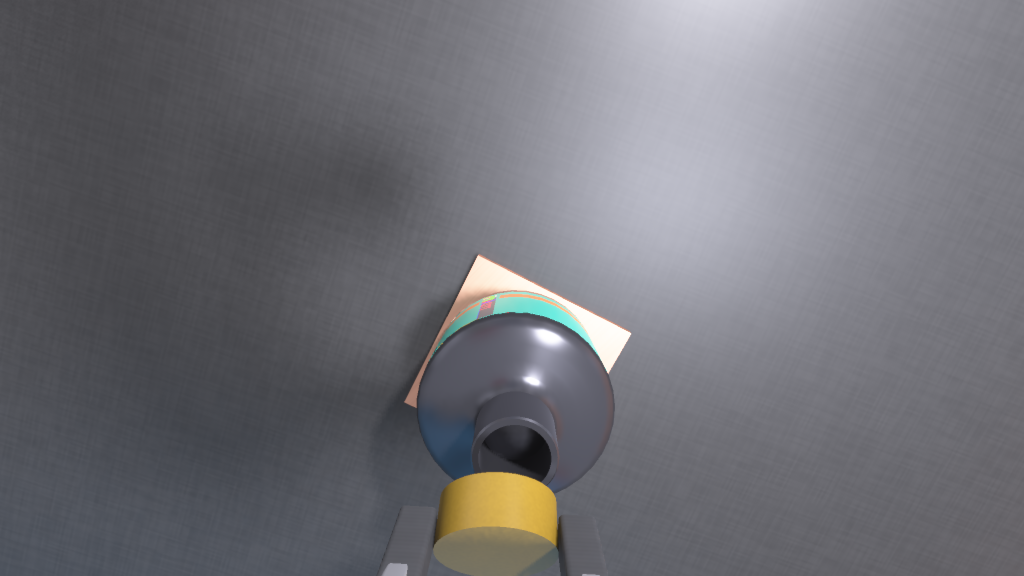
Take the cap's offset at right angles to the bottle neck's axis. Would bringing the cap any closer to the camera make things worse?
No
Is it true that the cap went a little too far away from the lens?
Yes
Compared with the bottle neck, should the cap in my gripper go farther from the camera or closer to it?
It should go closer to the camera.
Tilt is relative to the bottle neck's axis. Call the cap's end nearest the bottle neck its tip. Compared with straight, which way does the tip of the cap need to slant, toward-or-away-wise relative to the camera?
Away from the camera
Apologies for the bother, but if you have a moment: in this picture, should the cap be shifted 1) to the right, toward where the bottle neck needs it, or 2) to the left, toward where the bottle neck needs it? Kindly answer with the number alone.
1
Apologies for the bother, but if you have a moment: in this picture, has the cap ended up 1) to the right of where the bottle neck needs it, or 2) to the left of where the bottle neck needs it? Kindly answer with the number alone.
2
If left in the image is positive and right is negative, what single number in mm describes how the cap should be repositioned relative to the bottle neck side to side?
-3.9 mm
